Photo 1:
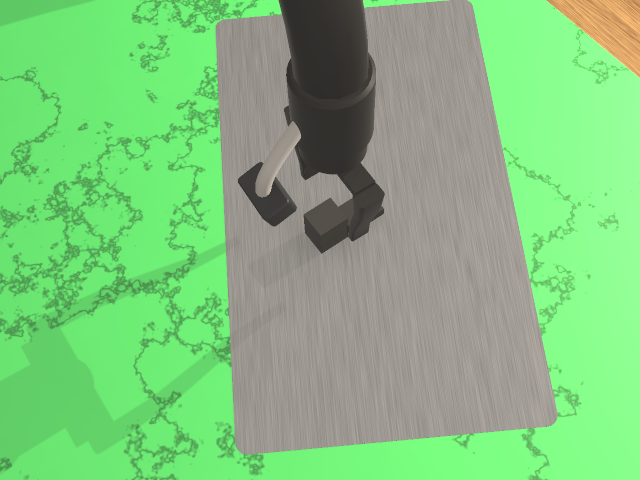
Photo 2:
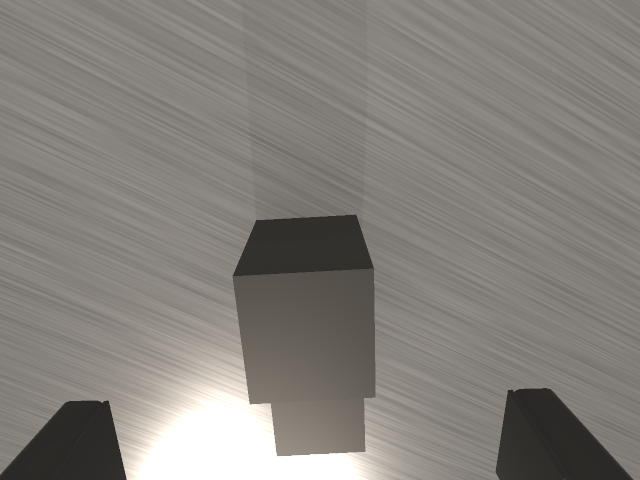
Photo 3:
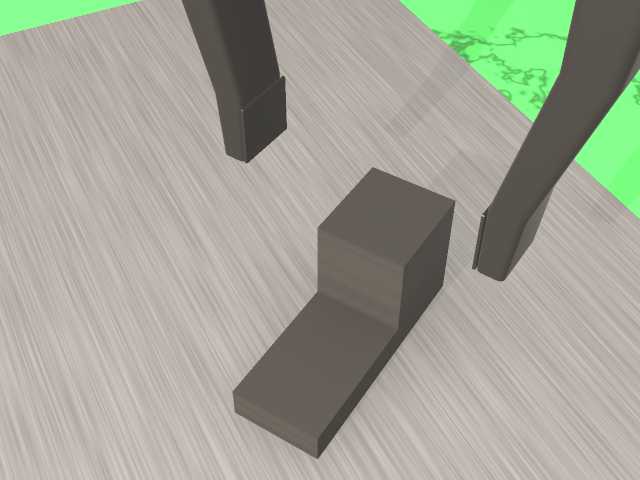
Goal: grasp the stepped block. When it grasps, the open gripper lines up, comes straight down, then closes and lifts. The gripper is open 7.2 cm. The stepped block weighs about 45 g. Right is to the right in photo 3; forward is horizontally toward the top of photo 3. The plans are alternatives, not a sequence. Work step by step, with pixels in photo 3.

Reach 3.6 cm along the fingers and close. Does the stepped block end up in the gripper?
Open fingertips: (272, 233) and (472, 332)
Their height above the table: 1.9 cm
Way in: clear.
The fingers overlap it by 2.0 cm from their tips.
Width at the pads: 2.8 cm
Once gripped, the pads press on it head-on.
Weight: about 45 g
Center of mass: (366, 288), 0.1 cm horizontally from the middle of where it's gripped
The pads can hold that.
Answer: Yes.

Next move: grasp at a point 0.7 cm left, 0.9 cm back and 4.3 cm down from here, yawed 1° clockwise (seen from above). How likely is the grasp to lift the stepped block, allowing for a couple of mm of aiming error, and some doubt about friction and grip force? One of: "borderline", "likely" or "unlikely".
Open fingertips: (251, 269) and (448, 374)
Their height above the table: 1.2 cm
Way in: clear.
The fingers overlap it by 2.7 cm from their tips.
Width at the pads: 2.8 cm
Once gripped, the pads press on it head-on.
Weight: about 45 g
Center of mass: (366, 288), 0.5 cm horizontally from the middle of where it's gripped
The pads can hold that.
Answer: likely
